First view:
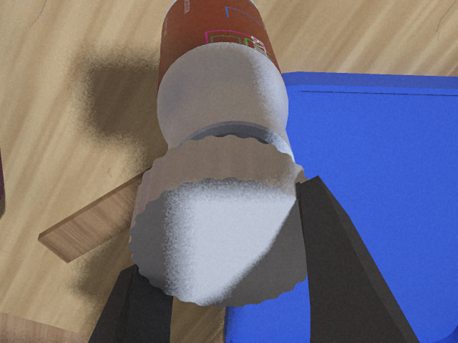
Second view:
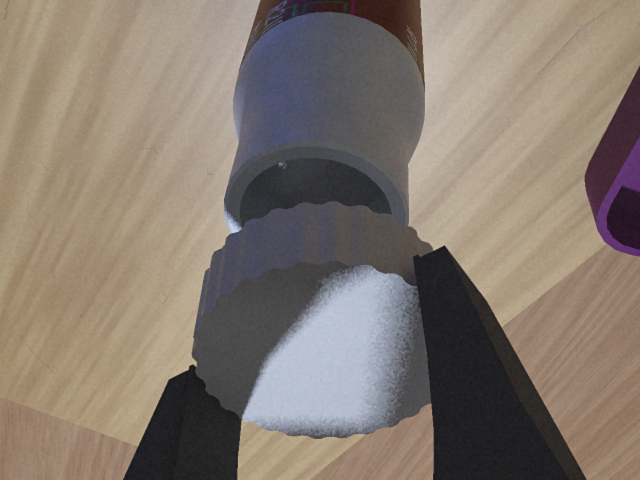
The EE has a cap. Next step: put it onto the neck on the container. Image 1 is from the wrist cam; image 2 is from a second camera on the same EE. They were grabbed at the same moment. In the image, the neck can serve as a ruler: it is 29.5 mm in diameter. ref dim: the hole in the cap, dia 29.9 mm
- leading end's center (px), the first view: [225, 206]
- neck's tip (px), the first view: [232, 177]
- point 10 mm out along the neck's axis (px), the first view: [235, 205]
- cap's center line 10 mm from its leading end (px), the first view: [225, 242]
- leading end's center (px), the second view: [324, 298]
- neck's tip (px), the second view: [315, 219]
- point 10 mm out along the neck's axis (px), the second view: [310, 264]
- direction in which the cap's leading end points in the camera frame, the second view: [0.00, -0.64, 0.77]
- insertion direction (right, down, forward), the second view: [0.08, -0.68, 0.73]
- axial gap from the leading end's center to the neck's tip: 14 mm
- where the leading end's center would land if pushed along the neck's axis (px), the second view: [330, 235]
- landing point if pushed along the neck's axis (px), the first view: [221, 166]
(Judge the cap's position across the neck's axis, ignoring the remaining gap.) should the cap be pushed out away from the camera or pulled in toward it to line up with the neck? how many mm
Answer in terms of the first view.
pushed out away from the camera, 3 mm
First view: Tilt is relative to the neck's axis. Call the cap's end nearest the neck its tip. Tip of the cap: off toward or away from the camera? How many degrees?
Toward, 3°
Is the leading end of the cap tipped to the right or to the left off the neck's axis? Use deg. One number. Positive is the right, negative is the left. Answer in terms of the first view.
5
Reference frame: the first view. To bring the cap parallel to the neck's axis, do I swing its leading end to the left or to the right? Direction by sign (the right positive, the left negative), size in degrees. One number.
-5
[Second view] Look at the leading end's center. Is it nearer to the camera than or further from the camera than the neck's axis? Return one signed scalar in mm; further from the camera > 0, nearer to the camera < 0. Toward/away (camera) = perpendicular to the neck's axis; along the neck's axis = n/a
3
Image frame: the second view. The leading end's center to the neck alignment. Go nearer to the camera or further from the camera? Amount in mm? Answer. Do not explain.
3 mm nearer
